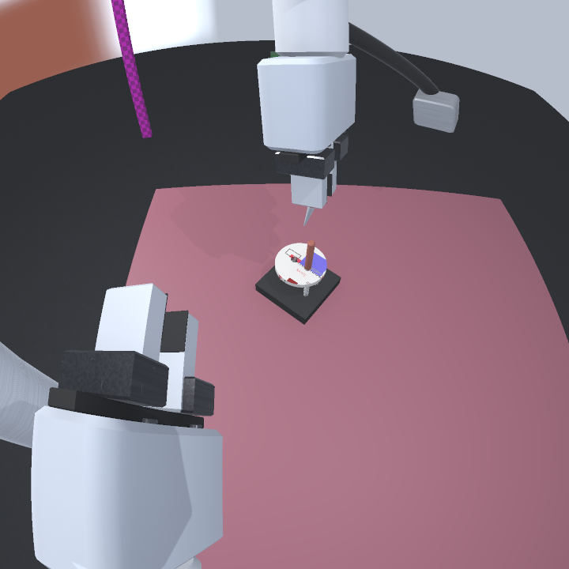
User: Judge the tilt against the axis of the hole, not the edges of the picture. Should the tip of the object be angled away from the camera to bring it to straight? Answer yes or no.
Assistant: no
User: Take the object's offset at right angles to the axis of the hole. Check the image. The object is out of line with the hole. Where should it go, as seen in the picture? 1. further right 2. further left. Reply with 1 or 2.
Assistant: 2
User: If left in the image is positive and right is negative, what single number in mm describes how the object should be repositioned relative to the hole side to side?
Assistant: +6 mm
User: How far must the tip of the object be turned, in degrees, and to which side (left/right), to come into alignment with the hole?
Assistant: 8 degrees, right
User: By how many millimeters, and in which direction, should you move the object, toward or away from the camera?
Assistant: 10 mm toward the camera
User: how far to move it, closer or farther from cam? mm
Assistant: closer, 10 mm
